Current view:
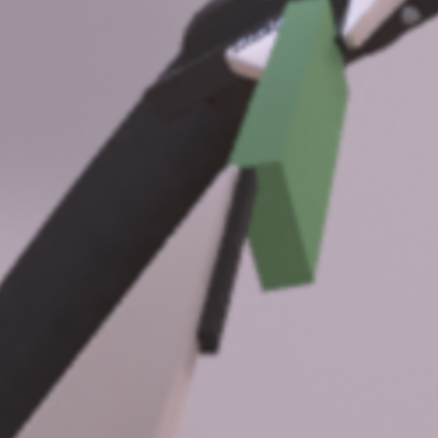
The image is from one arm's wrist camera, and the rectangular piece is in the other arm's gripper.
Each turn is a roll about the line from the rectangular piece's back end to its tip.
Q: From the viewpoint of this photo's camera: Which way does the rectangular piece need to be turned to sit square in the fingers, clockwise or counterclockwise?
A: Counterclockwise

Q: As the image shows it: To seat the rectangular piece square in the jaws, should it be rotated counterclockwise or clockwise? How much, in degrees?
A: Counterclockwise, 17.9°

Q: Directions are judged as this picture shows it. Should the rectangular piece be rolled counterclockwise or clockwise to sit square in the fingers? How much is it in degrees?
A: Counterclockwise, 17.9°

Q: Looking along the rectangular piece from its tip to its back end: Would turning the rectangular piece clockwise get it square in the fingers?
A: No
